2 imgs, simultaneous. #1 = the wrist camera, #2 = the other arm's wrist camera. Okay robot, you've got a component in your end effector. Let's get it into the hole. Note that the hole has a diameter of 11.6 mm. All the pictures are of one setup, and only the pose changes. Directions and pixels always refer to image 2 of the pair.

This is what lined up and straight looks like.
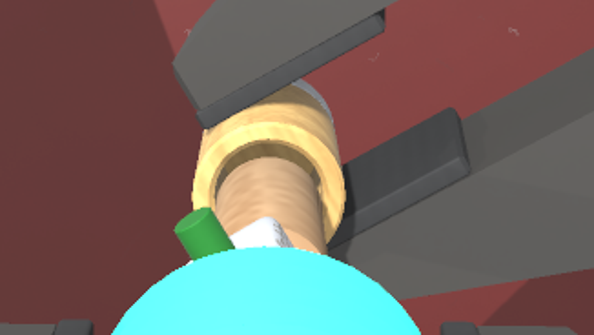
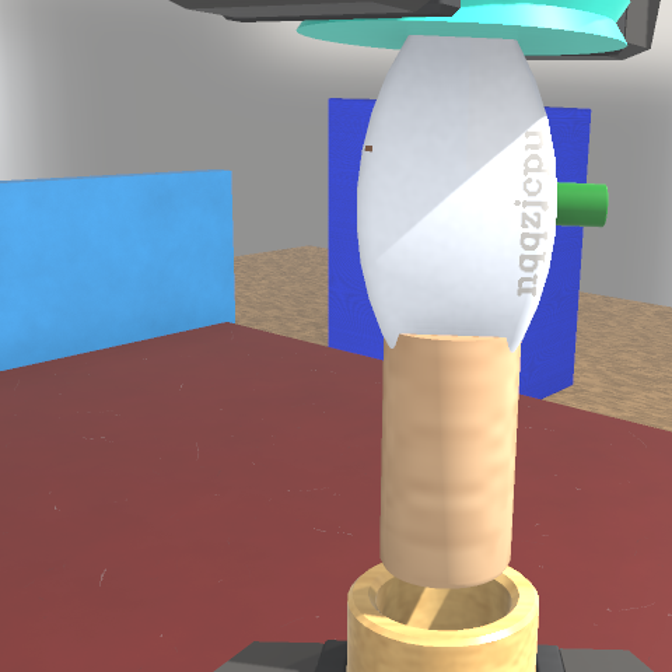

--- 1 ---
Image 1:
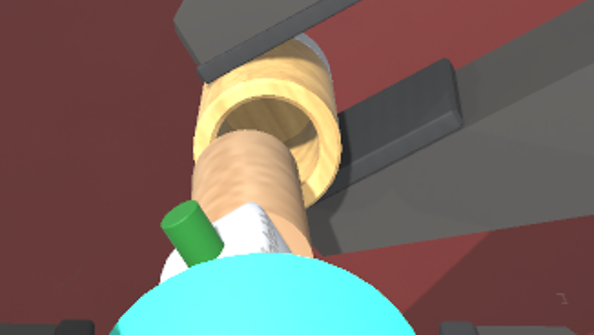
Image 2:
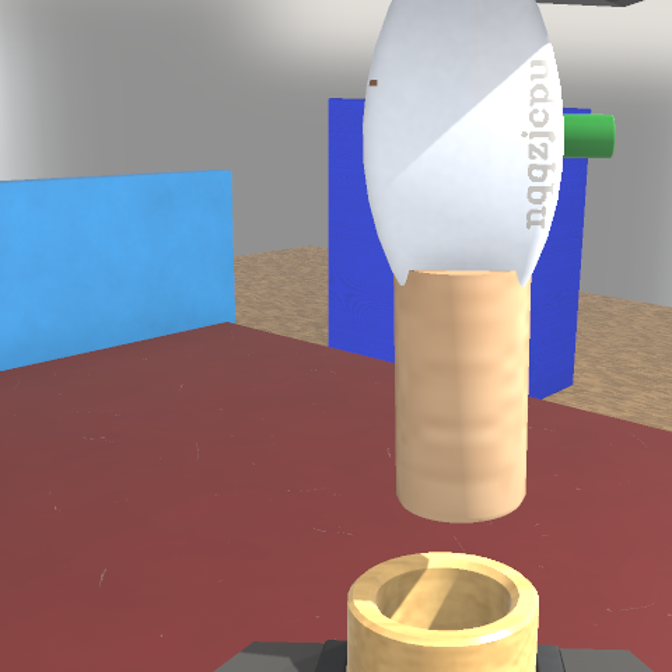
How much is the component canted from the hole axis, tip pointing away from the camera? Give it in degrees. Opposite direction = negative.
2

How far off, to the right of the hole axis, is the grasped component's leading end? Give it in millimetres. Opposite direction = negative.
1

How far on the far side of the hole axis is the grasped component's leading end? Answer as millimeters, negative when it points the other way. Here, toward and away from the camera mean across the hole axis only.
2

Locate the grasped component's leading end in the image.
(461, 496)

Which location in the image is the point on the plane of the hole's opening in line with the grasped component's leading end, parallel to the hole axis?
(457, 582)

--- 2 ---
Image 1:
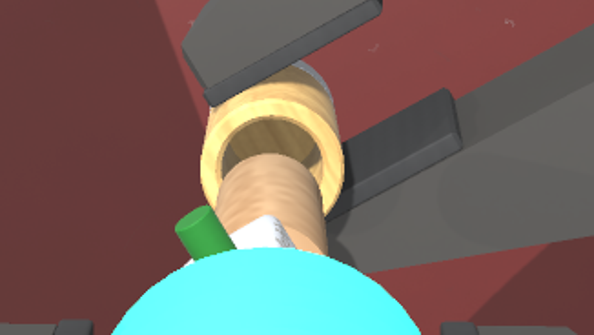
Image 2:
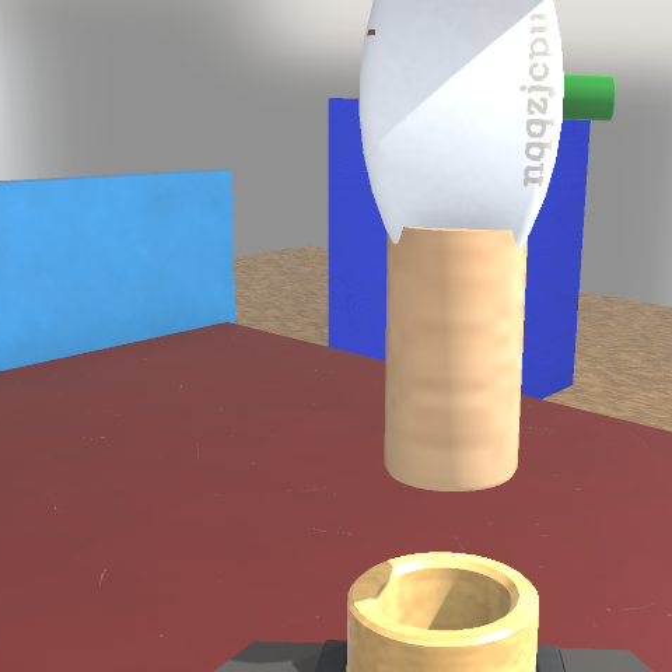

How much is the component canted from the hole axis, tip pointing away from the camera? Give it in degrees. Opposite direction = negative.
0

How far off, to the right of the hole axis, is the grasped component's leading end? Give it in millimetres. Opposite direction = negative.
0

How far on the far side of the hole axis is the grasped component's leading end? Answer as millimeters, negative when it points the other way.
0

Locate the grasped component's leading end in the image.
(450, 468)

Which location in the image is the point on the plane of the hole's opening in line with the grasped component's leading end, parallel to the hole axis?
(446, 590)
